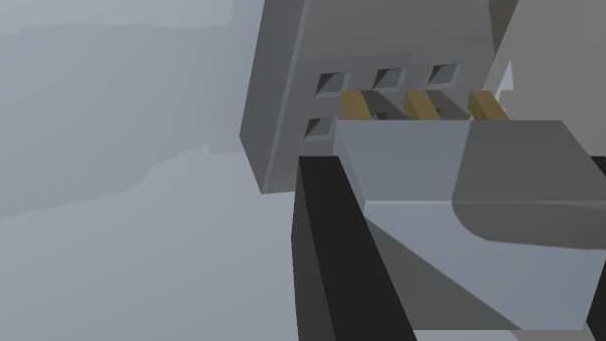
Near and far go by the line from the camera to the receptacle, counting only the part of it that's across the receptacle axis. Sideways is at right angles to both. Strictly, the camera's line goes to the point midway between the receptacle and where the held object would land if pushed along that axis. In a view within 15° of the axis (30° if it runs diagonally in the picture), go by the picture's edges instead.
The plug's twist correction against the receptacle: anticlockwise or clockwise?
The twist correction is clockwise.

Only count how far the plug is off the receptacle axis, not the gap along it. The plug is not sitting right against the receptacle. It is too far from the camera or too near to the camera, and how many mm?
Too near to the camera, by 4.1 mm.

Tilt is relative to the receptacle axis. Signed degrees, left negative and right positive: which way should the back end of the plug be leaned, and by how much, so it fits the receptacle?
+3°

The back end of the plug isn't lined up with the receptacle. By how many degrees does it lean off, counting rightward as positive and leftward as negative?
-3°

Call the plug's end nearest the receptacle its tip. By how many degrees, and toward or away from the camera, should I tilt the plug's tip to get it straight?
16 degrees, toward the camera.

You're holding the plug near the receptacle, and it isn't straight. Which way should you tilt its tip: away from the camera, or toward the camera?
toward

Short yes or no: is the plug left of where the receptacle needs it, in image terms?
No
